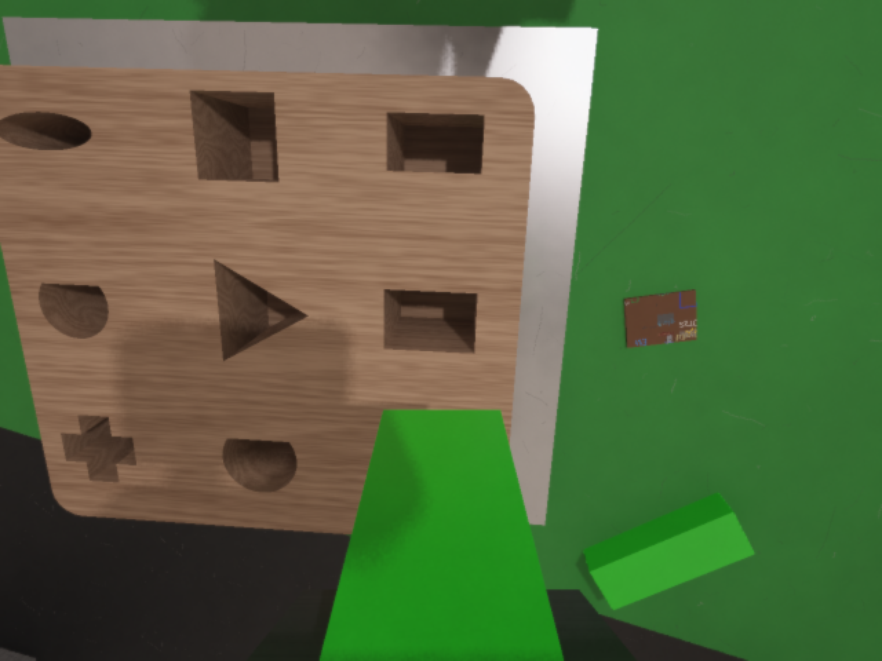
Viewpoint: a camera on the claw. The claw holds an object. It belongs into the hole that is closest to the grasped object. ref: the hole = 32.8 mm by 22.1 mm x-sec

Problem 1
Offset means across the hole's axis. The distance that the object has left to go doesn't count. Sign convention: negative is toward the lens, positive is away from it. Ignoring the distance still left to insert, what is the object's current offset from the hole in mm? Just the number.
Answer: 9.6
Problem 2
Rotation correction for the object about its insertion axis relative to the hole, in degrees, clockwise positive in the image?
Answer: +2
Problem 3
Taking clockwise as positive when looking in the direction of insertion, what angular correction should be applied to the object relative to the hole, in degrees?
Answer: 2°
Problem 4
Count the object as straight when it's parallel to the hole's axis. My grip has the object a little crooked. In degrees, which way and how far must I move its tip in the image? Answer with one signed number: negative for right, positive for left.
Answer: -3°
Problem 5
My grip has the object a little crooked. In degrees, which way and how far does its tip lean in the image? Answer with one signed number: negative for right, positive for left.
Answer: 3°
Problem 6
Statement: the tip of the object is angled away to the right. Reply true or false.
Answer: false
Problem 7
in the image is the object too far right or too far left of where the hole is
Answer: too far right
